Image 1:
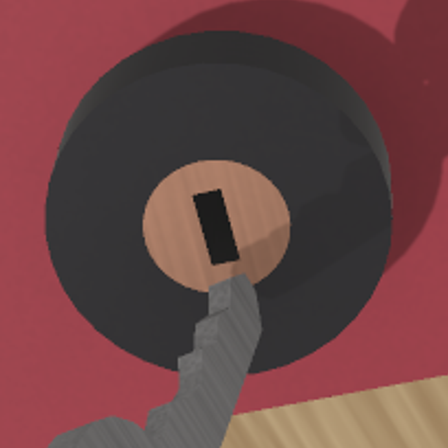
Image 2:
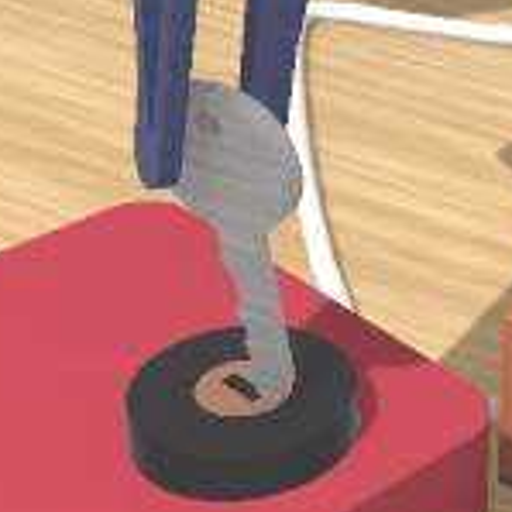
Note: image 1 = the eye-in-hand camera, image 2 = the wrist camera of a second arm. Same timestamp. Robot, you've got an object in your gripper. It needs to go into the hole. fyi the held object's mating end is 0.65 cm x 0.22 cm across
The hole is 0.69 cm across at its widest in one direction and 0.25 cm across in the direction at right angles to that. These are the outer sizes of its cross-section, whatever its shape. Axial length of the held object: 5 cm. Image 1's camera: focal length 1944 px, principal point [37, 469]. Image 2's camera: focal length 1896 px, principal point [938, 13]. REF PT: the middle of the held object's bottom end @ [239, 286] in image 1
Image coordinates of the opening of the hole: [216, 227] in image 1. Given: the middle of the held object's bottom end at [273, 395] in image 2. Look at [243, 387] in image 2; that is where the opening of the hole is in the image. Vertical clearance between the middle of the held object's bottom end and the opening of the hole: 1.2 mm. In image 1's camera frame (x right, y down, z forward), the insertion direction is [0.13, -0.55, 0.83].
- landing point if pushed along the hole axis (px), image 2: [273, 402]
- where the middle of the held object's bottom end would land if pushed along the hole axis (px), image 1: [239, 280]
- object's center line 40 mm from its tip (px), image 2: [224, 154]
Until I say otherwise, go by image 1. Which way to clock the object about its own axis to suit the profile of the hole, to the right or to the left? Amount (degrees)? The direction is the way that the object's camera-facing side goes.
right, 15°
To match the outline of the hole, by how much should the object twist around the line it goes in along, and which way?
Clockwise, 15°.
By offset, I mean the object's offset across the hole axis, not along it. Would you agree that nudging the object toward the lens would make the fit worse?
No
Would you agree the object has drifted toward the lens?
No
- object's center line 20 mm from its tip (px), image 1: [190, 413]
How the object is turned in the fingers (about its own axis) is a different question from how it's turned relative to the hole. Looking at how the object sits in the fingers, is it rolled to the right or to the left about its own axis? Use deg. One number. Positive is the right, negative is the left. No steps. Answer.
-33
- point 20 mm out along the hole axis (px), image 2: [238, 262]
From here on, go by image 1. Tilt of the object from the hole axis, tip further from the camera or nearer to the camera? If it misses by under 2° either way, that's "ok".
nearer
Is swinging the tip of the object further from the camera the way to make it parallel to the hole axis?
yes
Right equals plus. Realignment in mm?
-2 mm
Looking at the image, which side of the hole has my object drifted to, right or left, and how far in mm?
Right, 2 mm
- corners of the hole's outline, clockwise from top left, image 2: [219, 380], [235, 372], [268, 394], [252, 402]
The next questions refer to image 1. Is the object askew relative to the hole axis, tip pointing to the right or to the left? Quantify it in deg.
right, 8°
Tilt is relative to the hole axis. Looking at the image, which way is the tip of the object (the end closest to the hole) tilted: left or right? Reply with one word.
right
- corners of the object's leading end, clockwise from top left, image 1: [222, 281], [244, 272], [255, 291], [233, 300]
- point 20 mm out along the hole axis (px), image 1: [202, 343]
